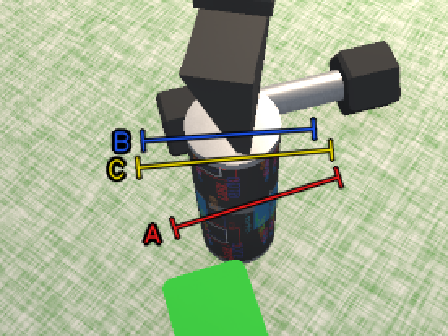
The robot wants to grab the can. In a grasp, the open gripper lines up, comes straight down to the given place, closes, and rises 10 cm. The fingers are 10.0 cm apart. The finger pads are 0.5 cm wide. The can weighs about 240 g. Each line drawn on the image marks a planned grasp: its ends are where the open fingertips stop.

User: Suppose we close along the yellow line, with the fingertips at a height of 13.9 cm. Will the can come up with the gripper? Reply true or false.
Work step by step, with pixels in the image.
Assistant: Open fingertips: [138, 167] and [331, 149]
Way in: clear.
Between the pads: nothing. They close 0.5 cm short of it.
Answer: false
